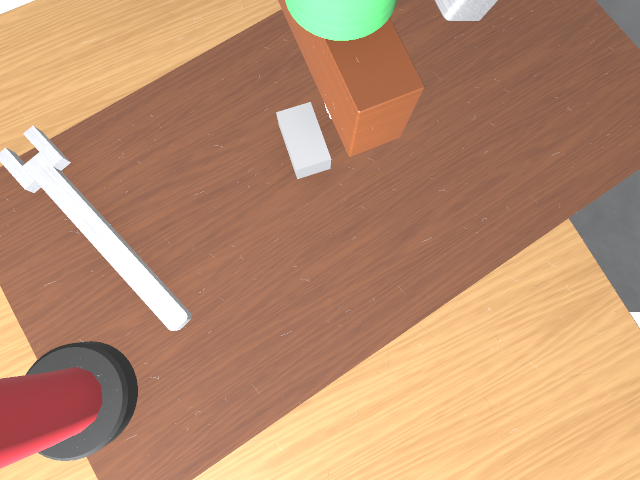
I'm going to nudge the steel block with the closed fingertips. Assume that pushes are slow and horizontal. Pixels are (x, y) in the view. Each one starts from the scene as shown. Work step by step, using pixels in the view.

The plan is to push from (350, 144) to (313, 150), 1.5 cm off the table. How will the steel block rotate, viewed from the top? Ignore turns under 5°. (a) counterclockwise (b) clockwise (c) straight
Center of mass: (303, 141)
Looking along the push, its line passes 1.2 cm left of the center of mass.
Pushing on the left turns it clockwise.
Answer: b

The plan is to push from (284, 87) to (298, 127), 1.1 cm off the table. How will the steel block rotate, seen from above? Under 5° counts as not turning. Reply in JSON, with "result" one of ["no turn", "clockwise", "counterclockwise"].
Center of mass: (303, 141)
The line of the push goes through the center of mass.
That leaves almost no lever to turn it.
Answer: {"result": "no turn"}

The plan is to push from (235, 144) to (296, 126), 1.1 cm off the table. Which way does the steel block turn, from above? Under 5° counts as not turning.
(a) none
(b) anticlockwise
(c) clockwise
Center of mass: (303, 141)
Looking along the push, its line passes 1.7 cm left of the center of mass.
Pushing on the left turns it clockwise.
Answer: c

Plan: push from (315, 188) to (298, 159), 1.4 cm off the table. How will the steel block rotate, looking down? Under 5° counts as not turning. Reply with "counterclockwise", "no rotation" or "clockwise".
Center of mass: (303, 141)
Looking along the push, its line passes 1.4 cm left of the center of mass.
Pushing on the left turns it clockwise.
Answer: clockwise

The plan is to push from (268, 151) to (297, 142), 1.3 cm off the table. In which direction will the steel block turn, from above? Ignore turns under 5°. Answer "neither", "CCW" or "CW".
Center of mass: (303, 141)
The line of the push goes through the center of mass.
That leaves almost no lever to turn it.
Answer: neither
